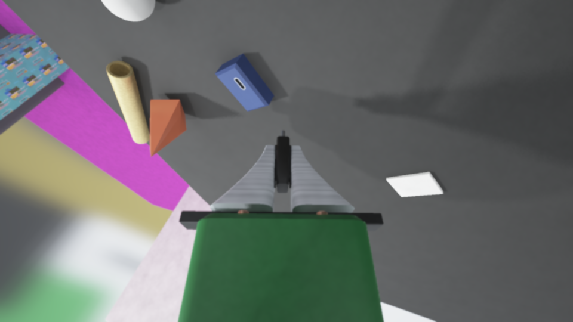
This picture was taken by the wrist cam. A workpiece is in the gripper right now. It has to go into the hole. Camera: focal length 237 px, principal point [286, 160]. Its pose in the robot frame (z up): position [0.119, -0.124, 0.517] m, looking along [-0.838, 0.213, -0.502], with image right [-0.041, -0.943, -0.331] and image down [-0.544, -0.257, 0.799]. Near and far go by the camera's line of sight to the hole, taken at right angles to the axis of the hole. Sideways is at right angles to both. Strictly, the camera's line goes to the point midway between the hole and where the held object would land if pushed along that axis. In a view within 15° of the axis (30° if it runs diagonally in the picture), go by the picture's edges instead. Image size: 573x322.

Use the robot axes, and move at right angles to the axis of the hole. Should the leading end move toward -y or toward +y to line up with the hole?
+y
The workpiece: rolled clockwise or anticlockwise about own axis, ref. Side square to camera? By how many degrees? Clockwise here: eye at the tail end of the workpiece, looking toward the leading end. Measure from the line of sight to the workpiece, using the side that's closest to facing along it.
Can't tell exactly from this view: probably between 22.0° clockwise and 6.0° anticlockwise. A closer look or another angle would help.
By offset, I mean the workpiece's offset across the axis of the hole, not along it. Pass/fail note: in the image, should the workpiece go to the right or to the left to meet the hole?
To the left
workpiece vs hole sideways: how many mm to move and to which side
39.3 mm, left
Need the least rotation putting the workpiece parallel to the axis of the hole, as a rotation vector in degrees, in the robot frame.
[-19, 1, 0]
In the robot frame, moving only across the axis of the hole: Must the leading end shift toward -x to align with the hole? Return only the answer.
no
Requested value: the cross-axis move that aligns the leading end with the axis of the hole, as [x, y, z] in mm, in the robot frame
[13.6, 37.2, 0.0]
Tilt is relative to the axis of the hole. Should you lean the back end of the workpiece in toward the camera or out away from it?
away
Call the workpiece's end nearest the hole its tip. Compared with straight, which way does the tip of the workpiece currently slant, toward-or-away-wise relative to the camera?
Away from the camera
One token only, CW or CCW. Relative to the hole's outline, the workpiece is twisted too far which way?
CW
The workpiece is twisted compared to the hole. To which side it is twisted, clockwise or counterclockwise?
Clockwise
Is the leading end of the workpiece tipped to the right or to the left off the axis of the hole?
left
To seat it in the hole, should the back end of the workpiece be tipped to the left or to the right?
left
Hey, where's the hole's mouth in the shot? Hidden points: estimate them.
[239, 83]
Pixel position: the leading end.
[283, 134]
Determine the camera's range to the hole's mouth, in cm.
16.7 cm
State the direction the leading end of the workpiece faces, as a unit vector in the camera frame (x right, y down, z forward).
[0.00, -0.84, 0.54]
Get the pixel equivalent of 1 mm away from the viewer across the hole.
1.0
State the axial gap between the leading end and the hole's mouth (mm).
21.4 mm
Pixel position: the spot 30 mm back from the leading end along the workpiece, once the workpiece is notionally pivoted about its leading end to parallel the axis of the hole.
[265, 173]
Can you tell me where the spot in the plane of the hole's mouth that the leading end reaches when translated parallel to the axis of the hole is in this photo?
[293, 110]
